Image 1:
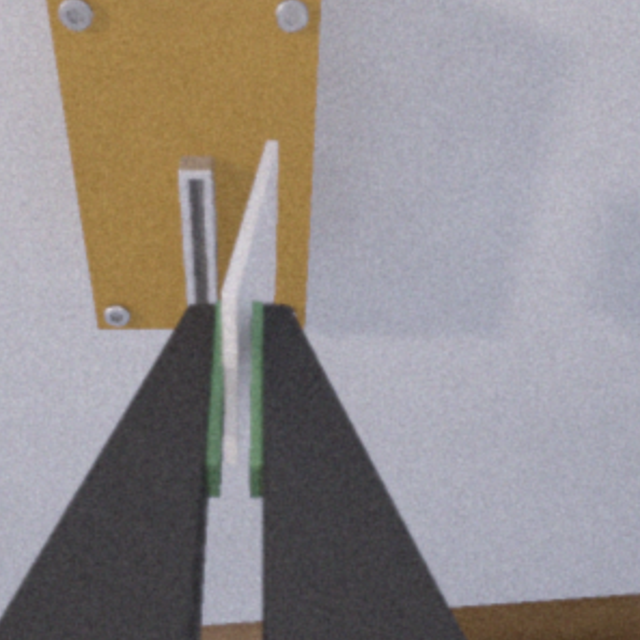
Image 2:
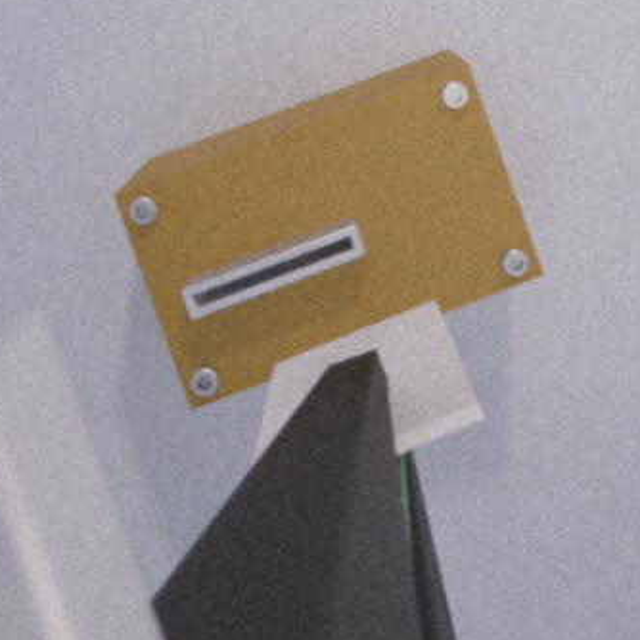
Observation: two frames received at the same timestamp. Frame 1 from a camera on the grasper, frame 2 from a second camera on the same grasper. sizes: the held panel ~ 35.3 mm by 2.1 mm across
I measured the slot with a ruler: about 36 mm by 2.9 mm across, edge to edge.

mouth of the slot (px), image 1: (199, 251)
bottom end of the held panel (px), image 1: (271, 220)
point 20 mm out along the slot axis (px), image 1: (193, 310)
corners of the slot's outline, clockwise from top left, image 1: (188, 180), (202, 180), (208, 313), (196, 313)
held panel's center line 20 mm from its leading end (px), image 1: (257, 276)
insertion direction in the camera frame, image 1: [0.00, -0.63, 0.78]
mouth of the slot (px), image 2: (273, 273)
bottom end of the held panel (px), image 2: (357, 336)
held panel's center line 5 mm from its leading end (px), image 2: (358, 345)
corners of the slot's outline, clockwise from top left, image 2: (191, 297), (349, 237), (354, 250), (196, 309)
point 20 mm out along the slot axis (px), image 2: (263, 316)
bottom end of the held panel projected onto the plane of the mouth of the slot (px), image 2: (356, 318)
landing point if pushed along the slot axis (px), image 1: (271, 199)

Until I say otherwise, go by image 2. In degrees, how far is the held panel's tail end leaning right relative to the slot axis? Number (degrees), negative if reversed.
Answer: -1

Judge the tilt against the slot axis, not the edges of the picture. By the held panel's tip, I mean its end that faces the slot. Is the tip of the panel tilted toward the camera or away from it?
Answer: away

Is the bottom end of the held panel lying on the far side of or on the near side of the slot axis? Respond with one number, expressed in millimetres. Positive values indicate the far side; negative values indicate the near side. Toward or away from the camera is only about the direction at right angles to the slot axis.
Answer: 8.6
